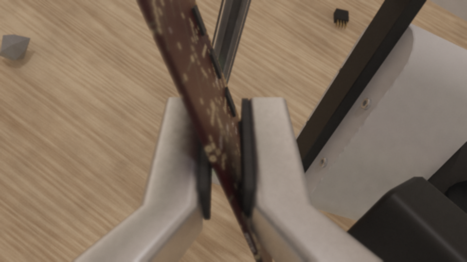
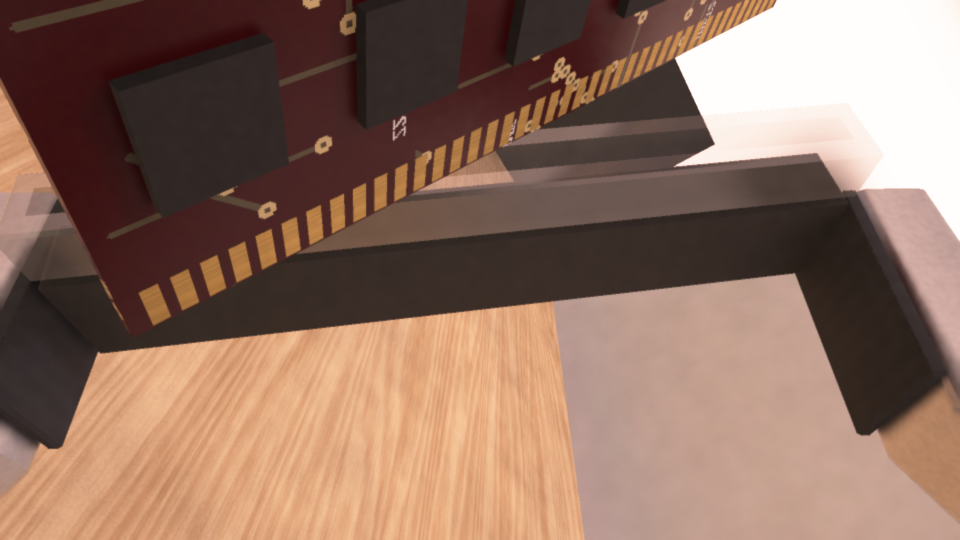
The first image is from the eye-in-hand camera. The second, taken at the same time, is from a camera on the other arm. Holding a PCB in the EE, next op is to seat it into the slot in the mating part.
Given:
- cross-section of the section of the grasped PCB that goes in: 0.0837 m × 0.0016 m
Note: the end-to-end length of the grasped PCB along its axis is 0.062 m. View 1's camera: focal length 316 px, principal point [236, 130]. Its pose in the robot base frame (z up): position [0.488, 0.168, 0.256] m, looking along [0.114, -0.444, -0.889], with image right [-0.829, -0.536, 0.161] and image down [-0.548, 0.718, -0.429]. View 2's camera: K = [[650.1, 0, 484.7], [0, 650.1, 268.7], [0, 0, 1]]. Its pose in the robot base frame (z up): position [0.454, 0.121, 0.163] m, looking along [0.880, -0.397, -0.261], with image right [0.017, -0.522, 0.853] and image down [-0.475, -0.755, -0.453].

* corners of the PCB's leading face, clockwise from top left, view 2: [151, 309], [755, 6], [765, 12], [162, 324]
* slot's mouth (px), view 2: [465, 162]
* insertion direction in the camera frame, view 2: [-0.02, 0.58, 0.81]
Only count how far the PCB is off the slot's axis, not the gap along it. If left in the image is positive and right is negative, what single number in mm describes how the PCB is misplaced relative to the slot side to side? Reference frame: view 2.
-9 mm
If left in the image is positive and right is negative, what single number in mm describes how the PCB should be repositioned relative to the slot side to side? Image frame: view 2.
+9 mm
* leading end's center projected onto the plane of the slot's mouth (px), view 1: [221, 68]
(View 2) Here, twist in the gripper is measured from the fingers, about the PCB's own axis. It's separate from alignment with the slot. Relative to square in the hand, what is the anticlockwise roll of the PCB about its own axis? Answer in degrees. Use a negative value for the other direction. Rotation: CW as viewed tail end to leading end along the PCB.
19.8
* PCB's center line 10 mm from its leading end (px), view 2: [578, 21]
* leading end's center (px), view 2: [553, 114]
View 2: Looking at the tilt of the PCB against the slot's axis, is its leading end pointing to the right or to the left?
left
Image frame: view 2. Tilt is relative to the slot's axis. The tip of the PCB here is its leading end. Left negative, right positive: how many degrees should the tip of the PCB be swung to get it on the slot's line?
6.2°
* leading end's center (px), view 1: [221, 74]
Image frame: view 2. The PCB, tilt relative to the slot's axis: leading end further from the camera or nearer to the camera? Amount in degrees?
4.2° nearer
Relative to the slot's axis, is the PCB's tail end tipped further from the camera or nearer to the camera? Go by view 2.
further
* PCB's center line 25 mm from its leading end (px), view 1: [220, 99]
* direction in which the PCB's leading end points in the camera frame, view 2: [-0.14, 0.63, 0.77]
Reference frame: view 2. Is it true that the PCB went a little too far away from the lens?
Yes
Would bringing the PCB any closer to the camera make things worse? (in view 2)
No
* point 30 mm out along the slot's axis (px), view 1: [214, 130]
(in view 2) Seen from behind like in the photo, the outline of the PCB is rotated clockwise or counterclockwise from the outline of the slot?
counterclockwise
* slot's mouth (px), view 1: [215, 88]
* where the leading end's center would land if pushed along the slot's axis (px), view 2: [548, 155]
